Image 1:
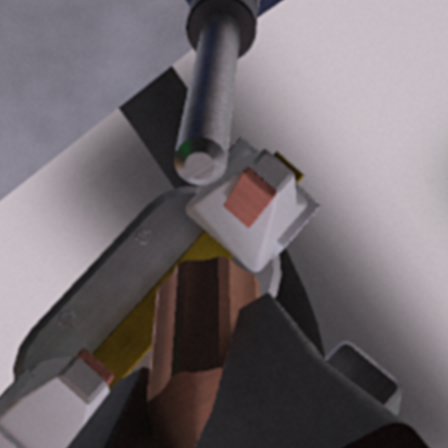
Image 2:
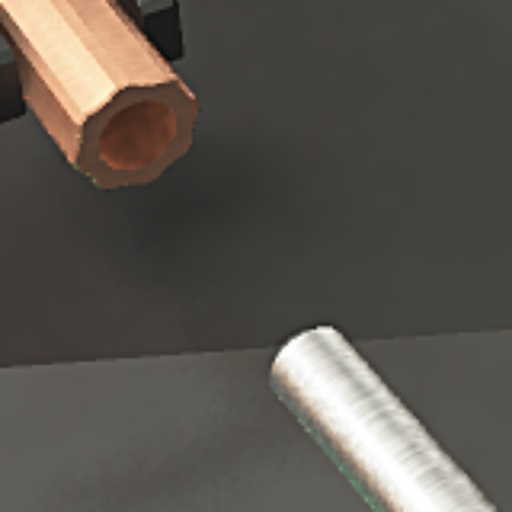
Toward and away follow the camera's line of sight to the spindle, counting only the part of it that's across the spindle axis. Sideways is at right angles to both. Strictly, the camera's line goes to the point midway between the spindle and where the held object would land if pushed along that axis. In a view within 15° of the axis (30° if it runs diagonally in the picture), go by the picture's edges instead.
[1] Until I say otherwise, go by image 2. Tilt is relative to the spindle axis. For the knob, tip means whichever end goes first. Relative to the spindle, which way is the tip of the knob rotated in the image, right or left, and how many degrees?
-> Left, 3 degrees

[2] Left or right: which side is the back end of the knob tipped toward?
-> Right

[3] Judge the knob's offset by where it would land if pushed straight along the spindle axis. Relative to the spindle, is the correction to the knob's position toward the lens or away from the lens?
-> Away from the lens
